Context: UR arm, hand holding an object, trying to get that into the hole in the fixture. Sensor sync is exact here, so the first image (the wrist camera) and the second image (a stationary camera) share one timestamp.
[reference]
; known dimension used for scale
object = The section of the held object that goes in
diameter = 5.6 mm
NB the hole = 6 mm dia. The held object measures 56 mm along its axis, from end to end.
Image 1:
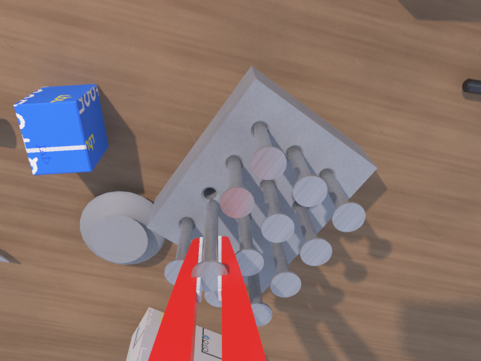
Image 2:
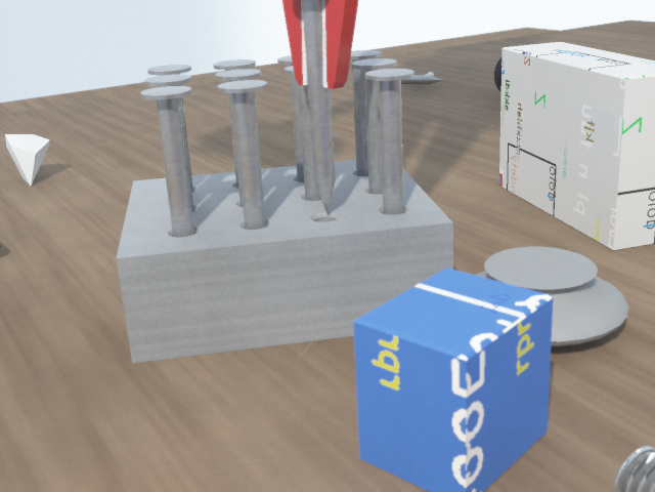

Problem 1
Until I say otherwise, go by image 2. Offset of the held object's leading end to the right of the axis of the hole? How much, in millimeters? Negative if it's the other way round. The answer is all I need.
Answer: 1

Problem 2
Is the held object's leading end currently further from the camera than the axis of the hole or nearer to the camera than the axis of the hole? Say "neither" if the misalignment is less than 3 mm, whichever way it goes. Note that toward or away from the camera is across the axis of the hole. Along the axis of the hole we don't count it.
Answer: neither

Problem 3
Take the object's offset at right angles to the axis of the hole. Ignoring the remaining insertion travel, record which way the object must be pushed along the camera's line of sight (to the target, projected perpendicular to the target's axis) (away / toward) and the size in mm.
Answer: Toward, 2 mm
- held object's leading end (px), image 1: [211, 199]
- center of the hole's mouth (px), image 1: [210, 194]
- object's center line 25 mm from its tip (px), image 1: [211, 228]
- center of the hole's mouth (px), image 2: [325, 217]
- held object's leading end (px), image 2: [326, 210]
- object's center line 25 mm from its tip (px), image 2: [321, 118]
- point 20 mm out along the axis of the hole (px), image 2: [320, 143]
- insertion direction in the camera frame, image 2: [0.05, 0.94, 0.35]
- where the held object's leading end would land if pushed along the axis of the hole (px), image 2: [327, 214]
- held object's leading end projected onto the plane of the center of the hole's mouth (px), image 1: [211, 197]
